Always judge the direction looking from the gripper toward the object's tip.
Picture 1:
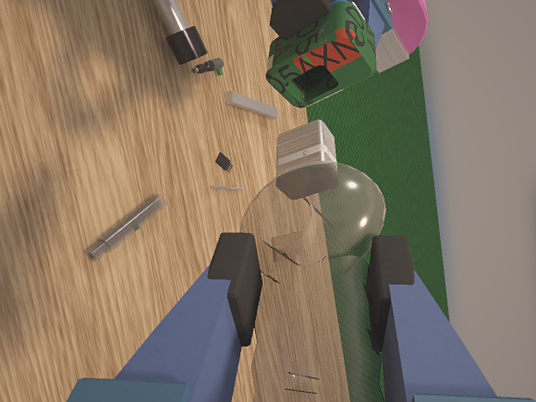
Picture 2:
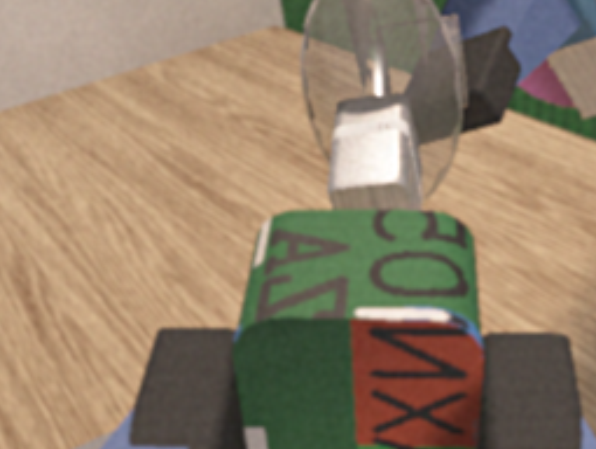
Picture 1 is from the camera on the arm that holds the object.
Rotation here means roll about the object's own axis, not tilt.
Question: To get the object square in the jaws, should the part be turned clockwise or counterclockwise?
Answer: Clockwise
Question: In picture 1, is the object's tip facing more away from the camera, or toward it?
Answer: Away
